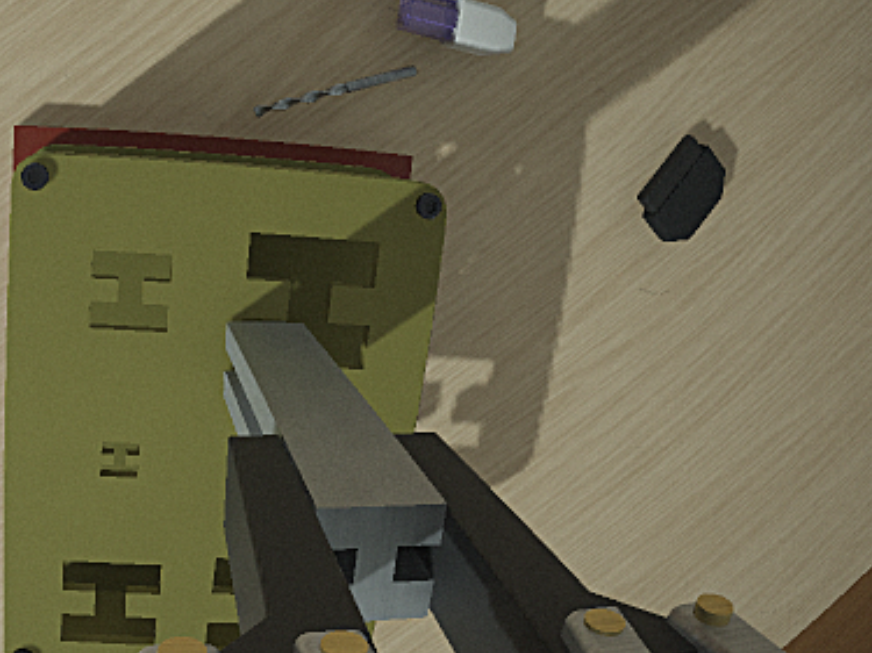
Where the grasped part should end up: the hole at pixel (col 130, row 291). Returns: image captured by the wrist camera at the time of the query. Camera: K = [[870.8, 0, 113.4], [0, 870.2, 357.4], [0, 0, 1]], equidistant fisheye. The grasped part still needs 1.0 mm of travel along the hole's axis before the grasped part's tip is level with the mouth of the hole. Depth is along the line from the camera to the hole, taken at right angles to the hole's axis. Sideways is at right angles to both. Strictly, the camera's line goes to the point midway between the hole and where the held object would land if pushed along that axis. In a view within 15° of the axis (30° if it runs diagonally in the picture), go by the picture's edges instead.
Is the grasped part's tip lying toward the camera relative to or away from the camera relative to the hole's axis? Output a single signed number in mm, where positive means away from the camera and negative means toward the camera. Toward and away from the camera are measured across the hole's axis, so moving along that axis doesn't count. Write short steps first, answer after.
Tip at (262, 359), hole at (130, 291)
Gap along the axis ≈ 1.0 mm
Pushed straight in, it lands at (262, 358)
Its miss has a component of 108.0 px away from the camera
Scale that way ≈ 4.13 px/mm
Offset = 108.0 / 4.13 = 26.2 mm
=> 26.2
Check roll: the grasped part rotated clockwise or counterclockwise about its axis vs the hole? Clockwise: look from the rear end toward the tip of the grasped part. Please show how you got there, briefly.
Across its tip, its midline runs from (225, 359) to (300, 359)
Matched to the hole, that would run from (225, 357) to (300, 361)
So it's rolled about 3° counterclockwise
=> Counterclockwise
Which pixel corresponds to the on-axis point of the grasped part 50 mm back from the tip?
(306, 438)
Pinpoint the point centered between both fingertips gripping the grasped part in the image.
(331, 481)
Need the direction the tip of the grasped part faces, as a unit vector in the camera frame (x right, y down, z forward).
[0.00, -0.29, 0.96]
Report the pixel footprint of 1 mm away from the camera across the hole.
4.2
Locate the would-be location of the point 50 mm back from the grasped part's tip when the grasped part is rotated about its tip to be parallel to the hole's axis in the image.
(306, 438)
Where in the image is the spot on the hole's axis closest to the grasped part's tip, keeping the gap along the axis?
(130, 292)
